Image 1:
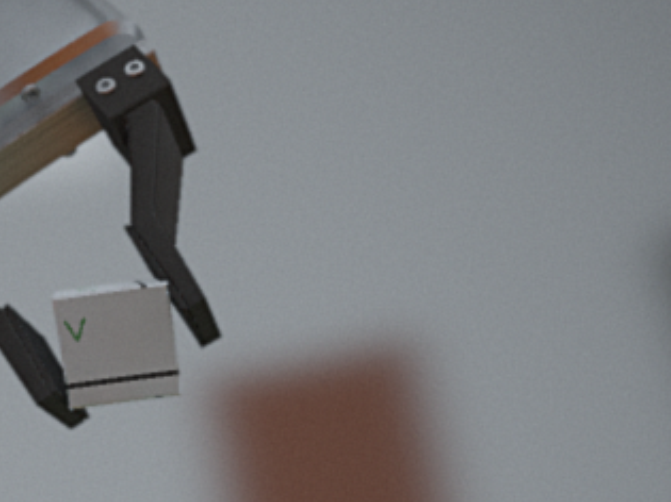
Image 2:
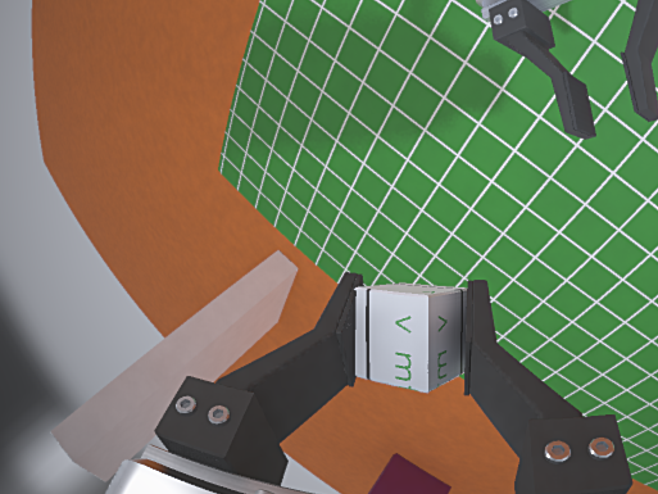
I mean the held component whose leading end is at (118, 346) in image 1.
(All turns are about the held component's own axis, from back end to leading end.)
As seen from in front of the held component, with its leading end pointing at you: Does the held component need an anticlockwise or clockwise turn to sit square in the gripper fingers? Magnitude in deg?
25° anticlockwise
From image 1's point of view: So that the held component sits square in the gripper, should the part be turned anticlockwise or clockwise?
anticlockwise
